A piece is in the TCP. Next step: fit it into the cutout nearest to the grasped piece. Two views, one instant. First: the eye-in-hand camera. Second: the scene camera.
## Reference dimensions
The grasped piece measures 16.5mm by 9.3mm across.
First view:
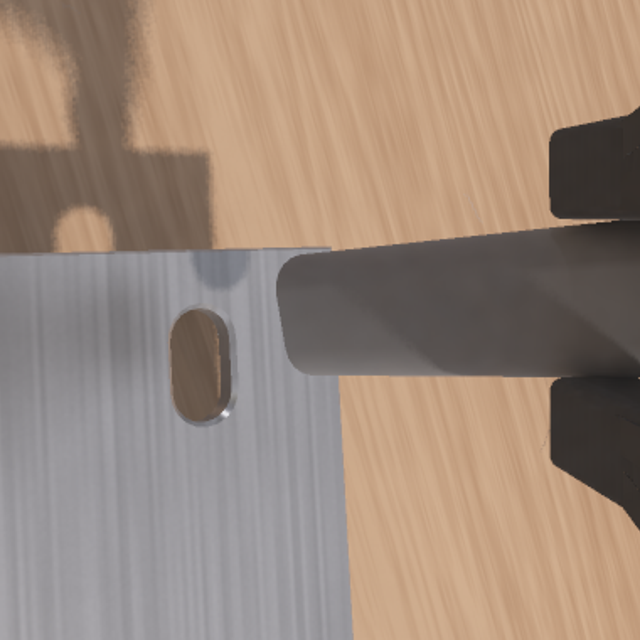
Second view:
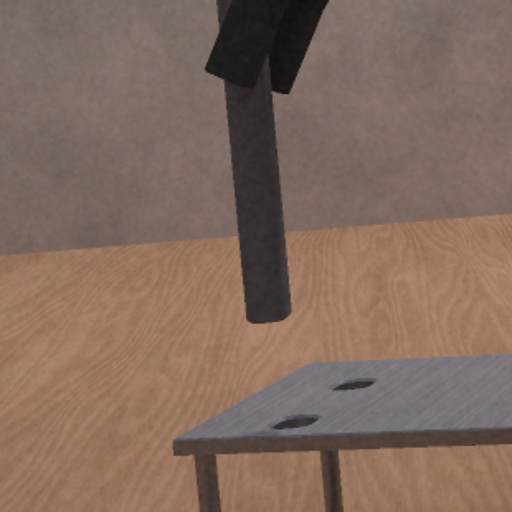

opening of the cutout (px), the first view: (203, 364)
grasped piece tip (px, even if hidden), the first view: (306, 314)
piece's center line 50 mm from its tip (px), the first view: (568, 301)
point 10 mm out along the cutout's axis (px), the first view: (239, 363)
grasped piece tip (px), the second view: (269, 319)
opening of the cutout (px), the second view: (294, 421)
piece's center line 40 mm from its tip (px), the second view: (253, 143)
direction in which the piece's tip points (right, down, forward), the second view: [0.08, 0.99, 0.15]
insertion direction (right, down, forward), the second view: [0.08, 0.98, 0.16]
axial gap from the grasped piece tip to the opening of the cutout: 25.0 mm
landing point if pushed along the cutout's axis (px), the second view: (279, 426)
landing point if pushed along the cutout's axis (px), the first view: (211, 321)
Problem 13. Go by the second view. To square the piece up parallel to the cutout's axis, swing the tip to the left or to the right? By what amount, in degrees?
0°
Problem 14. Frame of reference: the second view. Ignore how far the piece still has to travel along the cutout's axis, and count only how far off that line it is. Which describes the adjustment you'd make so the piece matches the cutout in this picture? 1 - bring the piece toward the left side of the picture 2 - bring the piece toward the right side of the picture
2
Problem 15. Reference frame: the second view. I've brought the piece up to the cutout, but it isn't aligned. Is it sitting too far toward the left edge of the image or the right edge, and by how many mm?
The left edge, 3.5 mm
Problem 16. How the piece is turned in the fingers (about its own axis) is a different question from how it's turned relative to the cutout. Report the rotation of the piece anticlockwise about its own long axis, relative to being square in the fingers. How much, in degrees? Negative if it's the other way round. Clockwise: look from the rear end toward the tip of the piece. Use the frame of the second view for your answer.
8
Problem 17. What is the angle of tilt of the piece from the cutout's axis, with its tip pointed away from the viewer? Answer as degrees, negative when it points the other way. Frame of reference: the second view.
-1
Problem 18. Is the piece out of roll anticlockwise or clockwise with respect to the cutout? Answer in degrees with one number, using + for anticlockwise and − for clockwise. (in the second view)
8
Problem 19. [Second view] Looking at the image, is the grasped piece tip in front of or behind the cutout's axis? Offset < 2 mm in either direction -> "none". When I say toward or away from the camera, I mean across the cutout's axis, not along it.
in front
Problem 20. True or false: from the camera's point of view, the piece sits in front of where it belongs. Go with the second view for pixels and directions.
True
